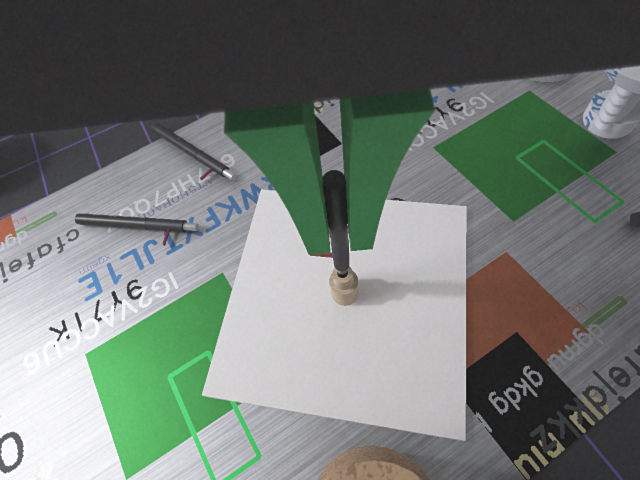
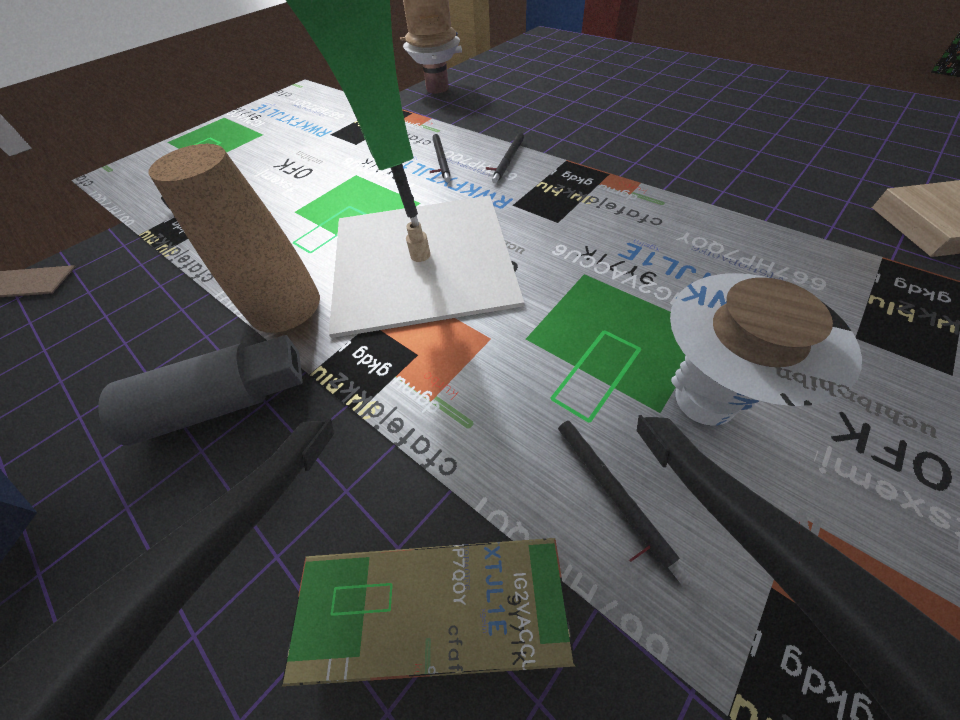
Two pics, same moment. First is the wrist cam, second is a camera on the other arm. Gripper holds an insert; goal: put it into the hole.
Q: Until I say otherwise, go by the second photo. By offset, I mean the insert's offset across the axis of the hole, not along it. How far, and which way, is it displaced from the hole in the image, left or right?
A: 1.4 mm right

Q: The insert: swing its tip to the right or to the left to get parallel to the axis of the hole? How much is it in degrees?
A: Left, 5°

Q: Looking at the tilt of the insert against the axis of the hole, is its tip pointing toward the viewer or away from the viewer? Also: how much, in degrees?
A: Away, 2°

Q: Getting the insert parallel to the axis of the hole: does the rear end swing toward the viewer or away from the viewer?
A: Away

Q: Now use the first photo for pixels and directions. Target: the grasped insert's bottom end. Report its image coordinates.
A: [342, 269]

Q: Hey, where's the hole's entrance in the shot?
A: [342, 273]

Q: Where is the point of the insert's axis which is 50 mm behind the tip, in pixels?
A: [336, 211]

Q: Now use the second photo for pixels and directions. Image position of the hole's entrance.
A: [413, 225]

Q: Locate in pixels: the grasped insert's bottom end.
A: [415, 224]

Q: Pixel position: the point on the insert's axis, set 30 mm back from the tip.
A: [399, 174]

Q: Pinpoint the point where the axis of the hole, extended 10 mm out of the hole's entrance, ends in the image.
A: [409, 209]

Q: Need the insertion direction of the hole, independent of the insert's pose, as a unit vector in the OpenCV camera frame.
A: [0.06, 0.58, 0.81]

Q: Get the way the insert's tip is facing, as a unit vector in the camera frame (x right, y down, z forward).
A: [0.14, 0.54, 0.83]

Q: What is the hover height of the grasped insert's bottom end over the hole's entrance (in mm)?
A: 0.3 mm

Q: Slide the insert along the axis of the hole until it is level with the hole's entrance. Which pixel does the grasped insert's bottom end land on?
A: [415, 224]

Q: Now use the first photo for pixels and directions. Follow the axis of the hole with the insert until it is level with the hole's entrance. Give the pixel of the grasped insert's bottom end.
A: [342, 270]

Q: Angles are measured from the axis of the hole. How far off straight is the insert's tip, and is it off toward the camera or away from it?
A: 5°, away from the camera

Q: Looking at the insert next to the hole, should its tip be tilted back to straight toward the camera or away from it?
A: Its tip should be tilted back toward the camera.
